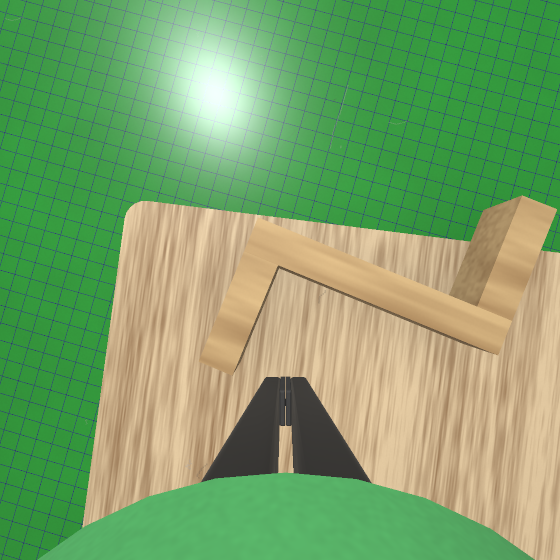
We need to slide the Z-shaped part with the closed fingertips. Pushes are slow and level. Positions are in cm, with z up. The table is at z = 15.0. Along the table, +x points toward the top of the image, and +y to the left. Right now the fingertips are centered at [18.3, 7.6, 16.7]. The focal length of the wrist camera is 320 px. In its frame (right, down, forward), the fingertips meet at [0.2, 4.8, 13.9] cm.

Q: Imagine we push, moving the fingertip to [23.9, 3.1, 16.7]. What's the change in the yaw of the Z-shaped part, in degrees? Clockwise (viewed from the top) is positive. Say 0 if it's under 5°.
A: 0
